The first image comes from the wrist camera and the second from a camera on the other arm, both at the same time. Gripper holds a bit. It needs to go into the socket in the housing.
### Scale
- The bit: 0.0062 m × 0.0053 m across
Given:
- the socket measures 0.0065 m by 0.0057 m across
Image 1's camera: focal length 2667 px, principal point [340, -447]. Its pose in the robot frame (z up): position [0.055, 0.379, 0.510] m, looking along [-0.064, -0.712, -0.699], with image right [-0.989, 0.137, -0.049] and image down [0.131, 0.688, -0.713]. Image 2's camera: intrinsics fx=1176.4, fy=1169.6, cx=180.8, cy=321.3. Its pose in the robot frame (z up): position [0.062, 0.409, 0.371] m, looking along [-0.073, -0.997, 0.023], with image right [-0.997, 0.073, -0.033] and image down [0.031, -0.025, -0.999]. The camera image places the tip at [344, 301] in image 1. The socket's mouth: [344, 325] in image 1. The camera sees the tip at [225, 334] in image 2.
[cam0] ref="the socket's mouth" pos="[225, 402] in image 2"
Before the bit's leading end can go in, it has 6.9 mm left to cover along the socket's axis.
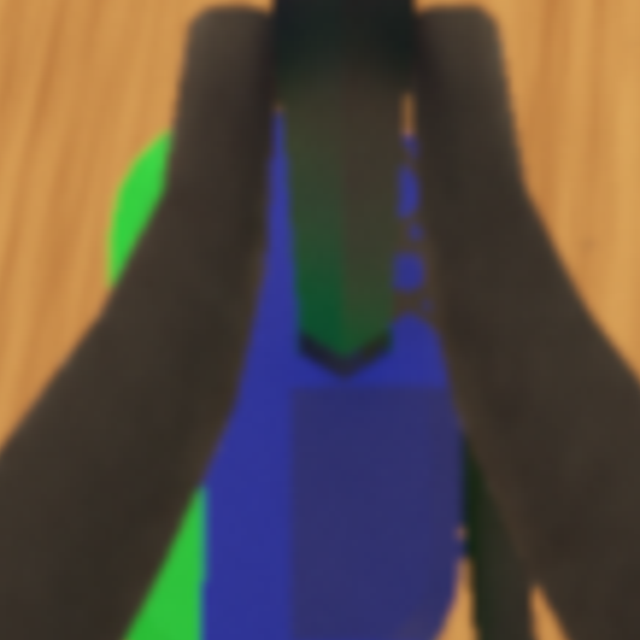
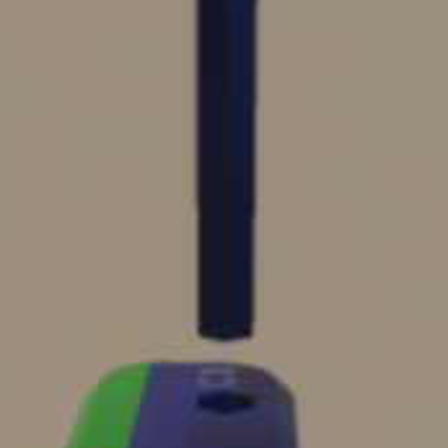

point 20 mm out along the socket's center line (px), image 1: [344, 252]
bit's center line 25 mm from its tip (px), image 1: [344, 199]
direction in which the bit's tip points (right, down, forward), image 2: [0.01, 0.95, 0.30]
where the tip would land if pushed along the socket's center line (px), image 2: [225, 402]
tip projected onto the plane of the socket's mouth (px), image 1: [344, 325]
